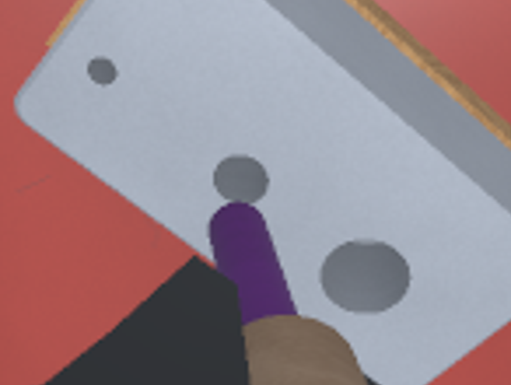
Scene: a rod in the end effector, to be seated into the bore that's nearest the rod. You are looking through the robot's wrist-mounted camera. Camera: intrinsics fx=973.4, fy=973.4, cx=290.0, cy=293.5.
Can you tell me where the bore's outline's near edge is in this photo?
(247, 156)

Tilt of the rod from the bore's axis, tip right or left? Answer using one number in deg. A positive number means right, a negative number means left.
-12.1

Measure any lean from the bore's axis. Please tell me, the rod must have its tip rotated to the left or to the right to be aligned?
To the right.

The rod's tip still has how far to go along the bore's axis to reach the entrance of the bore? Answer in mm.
12 mm

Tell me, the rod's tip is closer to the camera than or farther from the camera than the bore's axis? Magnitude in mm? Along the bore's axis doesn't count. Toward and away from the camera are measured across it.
1 mm farther

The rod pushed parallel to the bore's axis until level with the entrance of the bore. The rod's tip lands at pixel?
(246, 185)

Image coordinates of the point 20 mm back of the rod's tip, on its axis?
(255, 294)

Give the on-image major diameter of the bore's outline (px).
56

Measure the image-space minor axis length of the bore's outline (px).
49

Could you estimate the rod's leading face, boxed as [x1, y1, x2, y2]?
[212, 204, 261, 249]

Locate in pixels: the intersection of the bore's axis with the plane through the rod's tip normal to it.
(230, 221)

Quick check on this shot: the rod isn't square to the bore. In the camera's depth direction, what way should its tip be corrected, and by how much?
Toward the camera, 9.9°

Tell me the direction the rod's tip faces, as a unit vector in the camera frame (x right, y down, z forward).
[-0.16, -0.47, 0.87]

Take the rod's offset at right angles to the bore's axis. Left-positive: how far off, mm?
-1 mm

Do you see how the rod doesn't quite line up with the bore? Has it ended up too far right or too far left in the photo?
It's ended up too far right.

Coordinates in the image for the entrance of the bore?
(241, 180)

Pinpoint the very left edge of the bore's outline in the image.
(213, 173)

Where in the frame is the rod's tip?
(236, 227)
